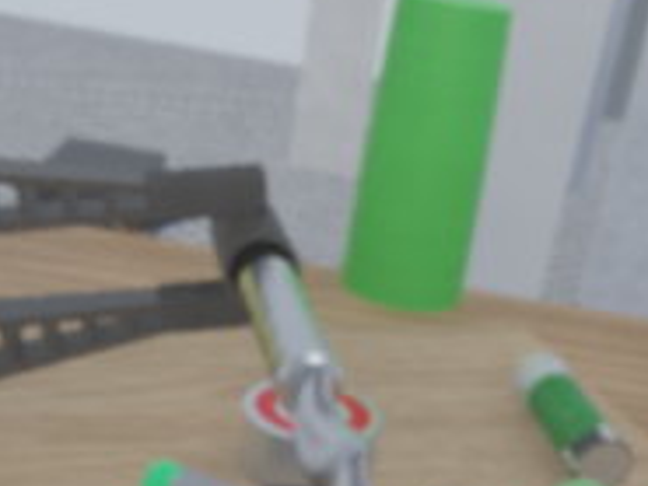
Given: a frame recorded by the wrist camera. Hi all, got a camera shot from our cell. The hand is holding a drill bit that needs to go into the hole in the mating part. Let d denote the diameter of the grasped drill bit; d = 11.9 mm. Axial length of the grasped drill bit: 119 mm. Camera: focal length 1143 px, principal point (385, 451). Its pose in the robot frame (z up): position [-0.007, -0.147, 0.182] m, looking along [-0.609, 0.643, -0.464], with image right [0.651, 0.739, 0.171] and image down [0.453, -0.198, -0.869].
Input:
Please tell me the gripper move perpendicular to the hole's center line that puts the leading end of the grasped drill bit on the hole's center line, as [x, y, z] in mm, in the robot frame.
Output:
[0.0, 0.0, -0.7]
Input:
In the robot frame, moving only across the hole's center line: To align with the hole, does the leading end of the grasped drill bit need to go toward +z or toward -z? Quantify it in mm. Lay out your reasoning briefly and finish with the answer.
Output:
Move to the right ≈ -0.3 mm, along [0.41, 0.79, 0.46]
Move further from the camera ≈ 0.6 mm, along [0.25, 0.39, -0.89]
z: -0.3 × 0.46 + 0.6 × -0.89 = -0.7 mm
So: -z, 0.7 mm
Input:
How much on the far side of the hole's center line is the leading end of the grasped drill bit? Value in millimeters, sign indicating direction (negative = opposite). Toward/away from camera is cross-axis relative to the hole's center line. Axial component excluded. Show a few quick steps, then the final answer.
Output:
Leading end at (268, 283), hole at (262, 272)
Gap along the axis ≈ 9.1 mm
Pushed straight in, it lands at (262, 269)
Its miss has a component of 2.7 px nearer to the camera
Scale that way ≈ 4.44 px/mm
Offset = 2.7 / 4.44 = 0.6 mm
So: -0.6
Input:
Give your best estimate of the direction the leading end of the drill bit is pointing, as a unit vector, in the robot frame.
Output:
[-0.88, 0.48, -0.04]
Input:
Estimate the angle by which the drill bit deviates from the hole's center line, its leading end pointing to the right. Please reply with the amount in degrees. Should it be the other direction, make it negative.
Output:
0
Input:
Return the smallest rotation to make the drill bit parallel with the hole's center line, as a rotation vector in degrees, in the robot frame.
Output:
[0, 0, 0]
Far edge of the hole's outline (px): (273, 301)
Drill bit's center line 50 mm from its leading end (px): (307, 380)
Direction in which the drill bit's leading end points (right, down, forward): [-0.22, -0.46, 0.86]
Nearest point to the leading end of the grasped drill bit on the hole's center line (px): (267, 286)
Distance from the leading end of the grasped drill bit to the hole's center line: 0.7 mm
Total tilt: 0°
